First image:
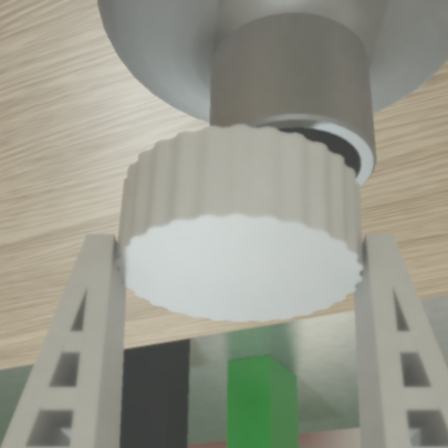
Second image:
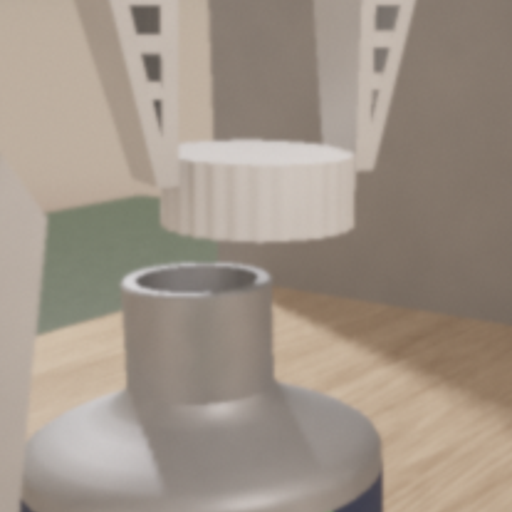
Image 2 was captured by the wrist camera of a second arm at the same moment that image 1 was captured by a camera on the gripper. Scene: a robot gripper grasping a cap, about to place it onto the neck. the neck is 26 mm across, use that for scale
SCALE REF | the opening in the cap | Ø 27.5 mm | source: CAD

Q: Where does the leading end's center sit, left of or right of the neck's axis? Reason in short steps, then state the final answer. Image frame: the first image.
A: Leading end at [241, 197], neck at [292, 169]
Gap along the axis ≈ 10.4 mm
Pushed straight on, it lands at [241, 135]
Its miss has a component of 50.0 px left
Scale that way ≈ 6.68 px/mm
Offset = 50.0 / 6.68 = 7.5 mm
Final answer: Left

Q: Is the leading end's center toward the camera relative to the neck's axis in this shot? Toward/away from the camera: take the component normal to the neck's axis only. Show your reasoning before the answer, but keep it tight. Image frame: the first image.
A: The first image: leading end at [241, 197], neck at [292, 169]
The second image: leading end at [258, 223], neck at [196, 278]
Let g be the gap along the axis, d the offset away from the first image's camera, and s the offset to the right in the first image
s ≈ -7.5 mm
In the first image it looks 3.5 mm out along the axis: 0.84 g + 0.55 d + 0.02 s = 3.5
In the second image it looks 9.0 mm out along the axis: 0.97 g + 0.21 d - 0.1 s = 9.0
Solving: g = 10.6 mm, d = -9.5 mm
Final answer: Yes

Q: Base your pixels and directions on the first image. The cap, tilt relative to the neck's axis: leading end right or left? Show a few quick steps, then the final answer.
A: Leading end at [241, 197]
10 mm back along its center line: [239, 262]
If it were straight, that would be at [241, 262]
The difference has a component of 2.1 px left
At about 7.48 px/mm, that's 2.1 / 7.48 = 0.3 mm
Its back end leans asin(0.3 / 10) = 2° that way, so its leading end points right
Final answer: Right
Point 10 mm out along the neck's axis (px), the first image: [294, 226]
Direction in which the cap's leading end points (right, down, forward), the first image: [0.03, -0.93, 0.37]
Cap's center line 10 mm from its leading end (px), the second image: [258, 164]
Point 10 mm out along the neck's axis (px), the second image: [194, 221]
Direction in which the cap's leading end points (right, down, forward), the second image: [-0.04, 0.97, 0.23]
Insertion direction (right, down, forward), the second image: [-0.01, 0.97, 0.25]
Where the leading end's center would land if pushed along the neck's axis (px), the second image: [260, 282]
